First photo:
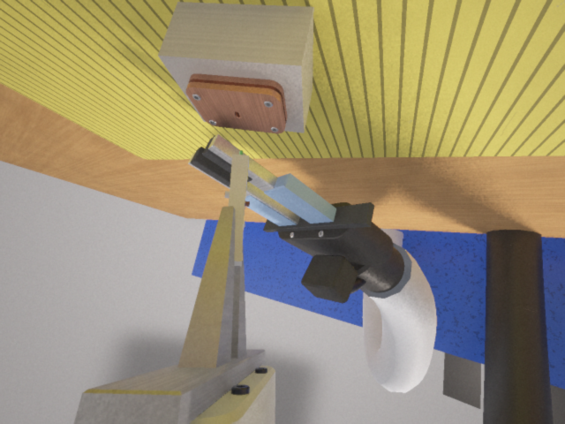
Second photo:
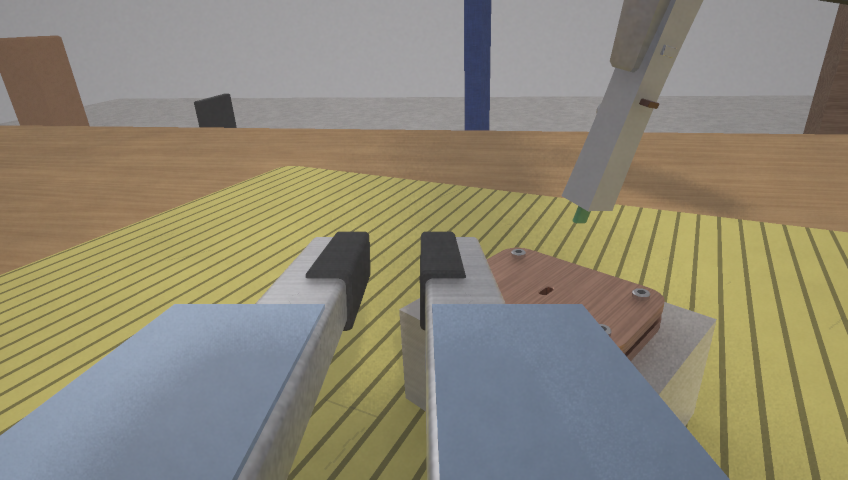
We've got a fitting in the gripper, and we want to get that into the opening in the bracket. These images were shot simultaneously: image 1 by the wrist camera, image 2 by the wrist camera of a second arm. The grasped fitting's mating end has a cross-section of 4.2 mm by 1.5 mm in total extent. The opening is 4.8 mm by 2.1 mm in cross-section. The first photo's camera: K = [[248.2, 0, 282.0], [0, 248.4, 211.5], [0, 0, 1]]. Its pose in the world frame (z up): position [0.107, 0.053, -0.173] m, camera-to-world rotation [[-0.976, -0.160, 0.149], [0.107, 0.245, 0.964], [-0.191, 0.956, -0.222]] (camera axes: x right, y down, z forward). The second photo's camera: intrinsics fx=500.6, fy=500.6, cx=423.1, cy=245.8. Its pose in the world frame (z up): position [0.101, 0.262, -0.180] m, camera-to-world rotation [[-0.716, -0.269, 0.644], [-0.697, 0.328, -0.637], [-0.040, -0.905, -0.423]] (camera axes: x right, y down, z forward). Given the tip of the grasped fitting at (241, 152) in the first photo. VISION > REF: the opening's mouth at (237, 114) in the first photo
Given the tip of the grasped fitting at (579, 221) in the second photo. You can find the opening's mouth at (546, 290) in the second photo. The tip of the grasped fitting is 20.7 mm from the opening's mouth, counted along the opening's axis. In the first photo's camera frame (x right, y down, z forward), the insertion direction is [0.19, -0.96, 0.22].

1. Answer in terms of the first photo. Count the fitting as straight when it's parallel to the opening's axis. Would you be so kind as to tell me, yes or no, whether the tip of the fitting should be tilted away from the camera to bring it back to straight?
No

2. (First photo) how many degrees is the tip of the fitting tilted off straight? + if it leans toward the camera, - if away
-15°

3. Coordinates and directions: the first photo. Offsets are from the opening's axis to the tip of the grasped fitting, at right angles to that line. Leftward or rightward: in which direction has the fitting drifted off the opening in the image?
Rightward

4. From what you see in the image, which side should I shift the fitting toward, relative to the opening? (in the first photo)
The left

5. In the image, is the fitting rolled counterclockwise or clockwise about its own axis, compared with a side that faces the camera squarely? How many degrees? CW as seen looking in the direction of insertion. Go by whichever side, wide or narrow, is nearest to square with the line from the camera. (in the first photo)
Unclear from this view: probably between 22° clockwise and 31° counterclockwise. I'd look again from closer, or from another side.

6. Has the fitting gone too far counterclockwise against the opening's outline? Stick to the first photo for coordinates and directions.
No

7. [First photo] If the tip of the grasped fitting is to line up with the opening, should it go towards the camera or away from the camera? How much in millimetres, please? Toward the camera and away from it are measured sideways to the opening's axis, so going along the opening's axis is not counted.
2.7 mm away

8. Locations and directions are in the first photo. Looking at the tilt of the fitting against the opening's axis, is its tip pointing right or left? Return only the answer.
left

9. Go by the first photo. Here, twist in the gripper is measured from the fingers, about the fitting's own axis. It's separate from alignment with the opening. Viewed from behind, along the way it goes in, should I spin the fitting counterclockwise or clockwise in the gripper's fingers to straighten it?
counterclockwise

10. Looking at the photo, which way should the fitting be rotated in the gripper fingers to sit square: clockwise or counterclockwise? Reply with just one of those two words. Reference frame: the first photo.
counterclockwise

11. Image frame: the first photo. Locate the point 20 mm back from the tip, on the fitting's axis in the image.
(238, 187)

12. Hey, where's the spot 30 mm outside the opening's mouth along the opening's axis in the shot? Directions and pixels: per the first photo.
(223, 167)

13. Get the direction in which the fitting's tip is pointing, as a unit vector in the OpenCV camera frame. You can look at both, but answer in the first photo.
[0.00, -0.91, 0.42]

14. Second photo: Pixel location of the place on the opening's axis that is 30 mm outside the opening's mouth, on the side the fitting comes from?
(554, 176)

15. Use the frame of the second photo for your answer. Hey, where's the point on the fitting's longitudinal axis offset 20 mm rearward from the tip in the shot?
(614, 137)

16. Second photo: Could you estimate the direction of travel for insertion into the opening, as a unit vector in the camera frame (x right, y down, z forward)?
[0.04, 0.91, 0.42]

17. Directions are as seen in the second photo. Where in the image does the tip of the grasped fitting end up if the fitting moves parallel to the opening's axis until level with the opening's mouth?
(571, 300)

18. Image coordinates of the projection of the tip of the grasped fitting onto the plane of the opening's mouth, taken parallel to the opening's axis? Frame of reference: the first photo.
(250, 116)
